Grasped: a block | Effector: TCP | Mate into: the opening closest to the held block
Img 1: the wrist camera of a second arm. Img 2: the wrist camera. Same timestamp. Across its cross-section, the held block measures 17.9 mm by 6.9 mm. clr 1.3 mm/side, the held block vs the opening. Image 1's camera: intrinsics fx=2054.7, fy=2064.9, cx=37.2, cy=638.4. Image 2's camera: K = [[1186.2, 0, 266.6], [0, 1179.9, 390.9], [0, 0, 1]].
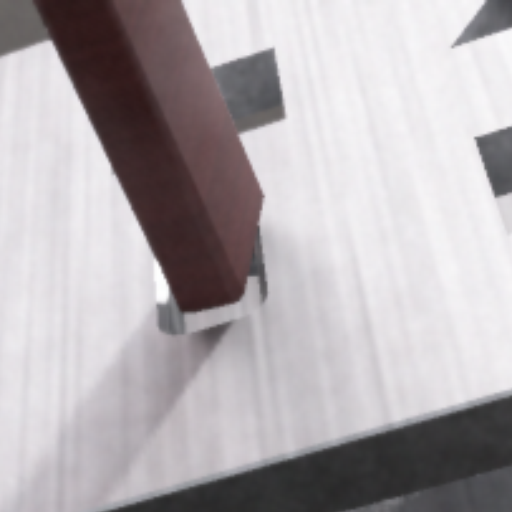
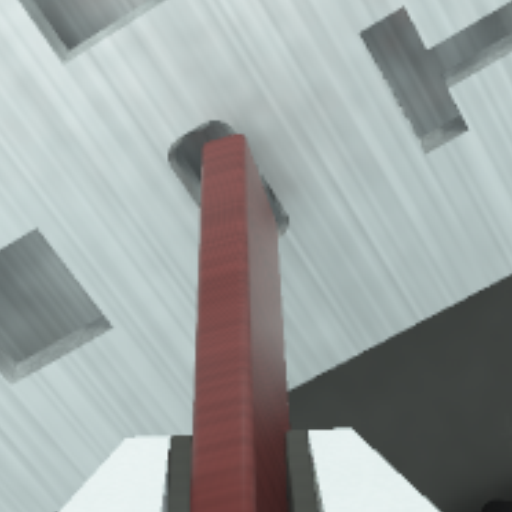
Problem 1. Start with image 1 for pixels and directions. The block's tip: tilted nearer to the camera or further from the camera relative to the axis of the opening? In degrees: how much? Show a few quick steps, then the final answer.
If it were straight, the block would be seen about 63° from end-on
It's seen about 58° from end-on
Its rear end leans 63 - 58 = 5° nearer to the camera, so its tip points further from the camera
Answer: 5° further
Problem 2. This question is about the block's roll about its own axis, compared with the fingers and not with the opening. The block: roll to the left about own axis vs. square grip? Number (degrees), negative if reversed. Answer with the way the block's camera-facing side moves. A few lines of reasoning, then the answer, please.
Across its tip, its midline runs from (196, 261) to (251, 248)
Square in the fingers, that would run from (199, 255) to (249, 253)
So it's rolled about 16° to the right
Answer: -16
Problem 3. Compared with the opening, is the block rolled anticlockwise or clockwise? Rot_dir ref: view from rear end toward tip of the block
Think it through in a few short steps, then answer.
Across its tip, its midline runs from (196, 261) to (251, 248)
Matched to the opening, that would run from (196, 265) to (252, 244)
So it's rolled about 13° clockwise
Answer: clockwise
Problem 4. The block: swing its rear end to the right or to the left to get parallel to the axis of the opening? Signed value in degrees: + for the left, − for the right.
-5
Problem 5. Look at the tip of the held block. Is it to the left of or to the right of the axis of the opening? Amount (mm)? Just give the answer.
1.9 mm right
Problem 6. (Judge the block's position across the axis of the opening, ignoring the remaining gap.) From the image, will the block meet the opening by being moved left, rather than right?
Yes
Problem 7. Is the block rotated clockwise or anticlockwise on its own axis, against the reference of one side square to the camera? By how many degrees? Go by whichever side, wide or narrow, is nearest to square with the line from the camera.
22° clockwise
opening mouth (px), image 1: (209, 271)
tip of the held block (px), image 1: (224, 254)
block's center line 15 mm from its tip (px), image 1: (169, 132)
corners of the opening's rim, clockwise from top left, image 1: (162, 238), (248, 211), (260, 307), (167, 335)
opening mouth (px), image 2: (229, 190)
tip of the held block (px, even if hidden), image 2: (240, 187)
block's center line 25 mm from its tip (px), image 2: (242, 275)
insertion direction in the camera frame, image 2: [-0.04, -0.52, 0.85]
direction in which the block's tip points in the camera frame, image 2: [-0.03, -0.62, 0.78]
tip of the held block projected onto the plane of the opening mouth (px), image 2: (240, 184)
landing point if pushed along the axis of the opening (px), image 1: (227, 265)
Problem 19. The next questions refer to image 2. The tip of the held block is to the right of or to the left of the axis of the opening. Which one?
right
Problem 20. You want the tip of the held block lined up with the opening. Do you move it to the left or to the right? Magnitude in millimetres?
1.7 mm left
